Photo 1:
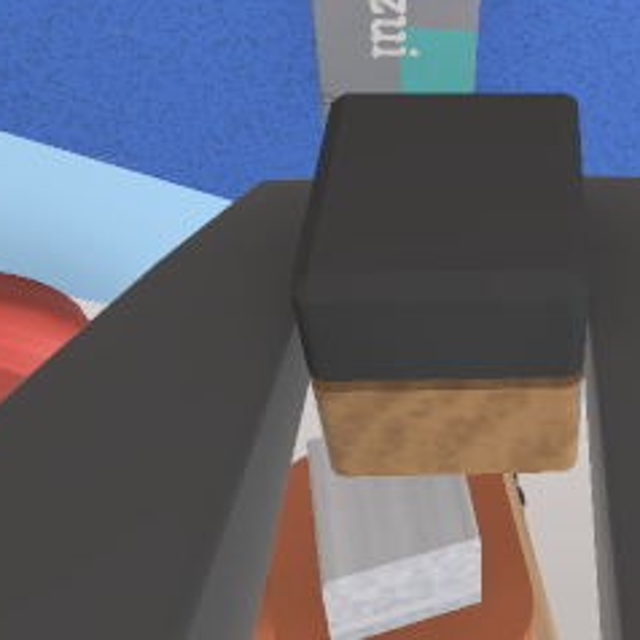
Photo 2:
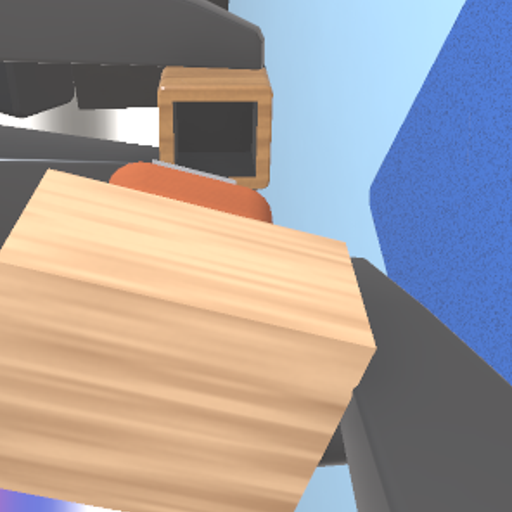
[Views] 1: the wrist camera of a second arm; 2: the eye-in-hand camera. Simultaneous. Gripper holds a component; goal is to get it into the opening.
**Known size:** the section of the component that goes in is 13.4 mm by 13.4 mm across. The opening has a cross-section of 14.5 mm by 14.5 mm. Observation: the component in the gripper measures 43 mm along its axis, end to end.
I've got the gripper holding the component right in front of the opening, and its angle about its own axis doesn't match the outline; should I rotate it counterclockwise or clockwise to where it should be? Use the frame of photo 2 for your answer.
Rotate it 15° counterclockwise.
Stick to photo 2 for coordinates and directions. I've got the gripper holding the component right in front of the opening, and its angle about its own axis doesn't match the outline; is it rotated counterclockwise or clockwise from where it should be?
It's rotated 15° clockwise from where it should be.
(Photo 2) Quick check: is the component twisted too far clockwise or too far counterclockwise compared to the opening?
clockwise
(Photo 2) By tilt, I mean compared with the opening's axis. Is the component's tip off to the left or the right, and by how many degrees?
The right, 2°
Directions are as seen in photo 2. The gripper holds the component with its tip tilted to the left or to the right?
The tip is tilted to the right.
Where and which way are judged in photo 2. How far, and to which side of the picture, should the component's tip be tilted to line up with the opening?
2° to the left
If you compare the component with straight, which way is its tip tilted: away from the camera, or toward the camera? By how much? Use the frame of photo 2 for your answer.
Toward the camera, 2 degrees
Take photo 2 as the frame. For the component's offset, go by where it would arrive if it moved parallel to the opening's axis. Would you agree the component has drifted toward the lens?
No
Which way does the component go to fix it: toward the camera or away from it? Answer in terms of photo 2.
Toward the camera, 6.6 mm.
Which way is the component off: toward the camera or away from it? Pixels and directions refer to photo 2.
Away from the camera, 6.6 mm.
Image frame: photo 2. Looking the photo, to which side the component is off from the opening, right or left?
Left
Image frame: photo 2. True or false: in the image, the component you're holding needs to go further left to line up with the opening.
False
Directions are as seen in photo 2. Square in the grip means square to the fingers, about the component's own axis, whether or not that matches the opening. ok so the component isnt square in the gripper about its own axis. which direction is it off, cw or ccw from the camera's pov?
cw
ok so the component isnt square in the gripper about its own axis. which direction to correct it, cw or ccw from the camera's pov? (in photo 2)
ccw
